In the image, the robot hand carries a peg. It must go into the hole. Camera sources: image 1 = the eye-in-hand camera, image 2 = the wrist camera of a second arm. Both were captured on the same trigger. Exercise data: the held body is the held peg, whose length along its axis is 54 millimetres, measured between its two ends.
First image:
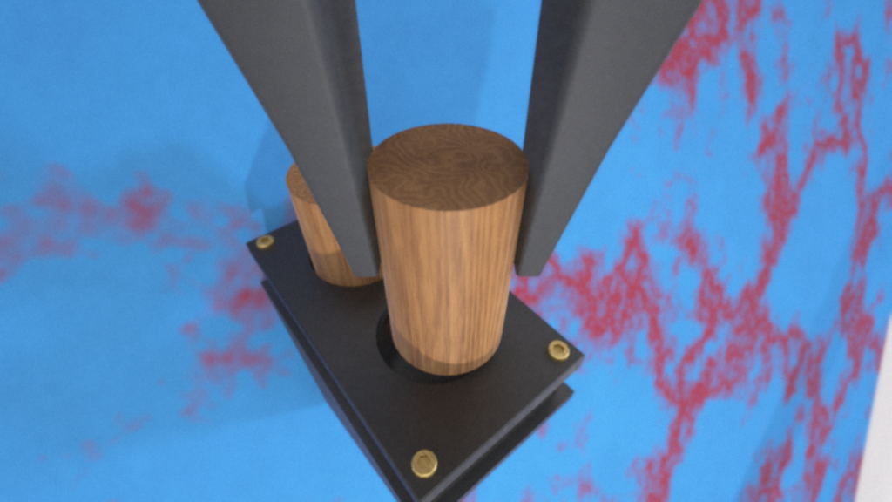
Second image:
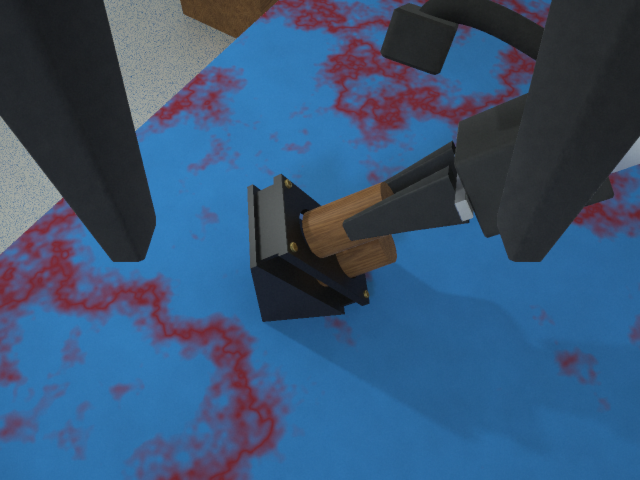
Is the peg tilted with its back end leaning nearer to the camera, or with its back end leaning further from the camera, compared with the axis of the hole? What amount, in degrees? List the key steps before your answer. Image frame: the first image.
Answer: If it were straight, the peg would be seen about 34° from end-on
It's seen about 36° from end-on
Its back end leans 36 - 34 = 2° further from the camera, so its leading end points nearer to the camera
Answer: 2° further

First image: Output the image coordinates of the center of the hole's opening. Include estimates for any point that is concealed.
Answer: (433, 330)

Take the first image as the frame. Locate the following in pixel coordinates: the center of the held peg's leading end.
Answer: (446, 325)

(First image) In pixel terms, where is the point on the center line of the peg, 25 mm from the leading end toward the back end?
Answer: (447, 264)

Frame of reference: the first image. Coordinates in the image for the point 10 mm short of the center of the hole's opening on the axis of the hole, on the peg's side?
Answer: (433, 309)

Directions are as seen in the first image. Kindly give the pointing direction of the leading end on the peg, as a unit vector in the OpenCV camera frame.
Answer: [0.00, 0.72, 0.70]

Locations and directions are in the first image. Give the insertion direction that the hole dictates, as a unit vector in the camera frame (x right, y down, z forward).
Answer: [0.00, 0.69, 0.72]

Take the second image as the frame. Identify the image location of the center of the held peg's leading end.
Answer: (315, 234)

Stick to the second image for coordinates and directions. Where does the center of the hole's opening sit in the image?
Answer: (313, 232)

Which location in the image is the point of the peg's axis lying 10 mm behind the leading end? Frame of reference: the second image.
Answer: (328, 229)

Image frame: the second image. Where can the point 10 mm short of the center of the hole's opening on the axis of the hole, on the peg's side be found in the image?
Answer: (326, 227)

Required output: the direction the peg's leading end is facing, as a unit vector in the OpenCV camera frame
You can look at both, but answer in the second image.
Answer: [-0.86, 0.32, 0.40]

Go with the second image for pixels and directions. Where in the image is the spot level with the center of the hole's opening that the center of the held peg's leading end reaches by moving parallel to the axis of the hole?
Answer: (312, 235)

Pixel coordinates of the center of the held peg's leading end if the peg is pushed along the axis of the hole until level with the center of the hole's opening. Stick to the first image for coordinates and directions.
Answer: (446, 329)

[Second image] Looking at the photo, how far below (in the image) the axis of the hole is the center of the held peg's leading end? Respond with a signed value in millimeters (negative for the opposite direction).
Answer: 1.4
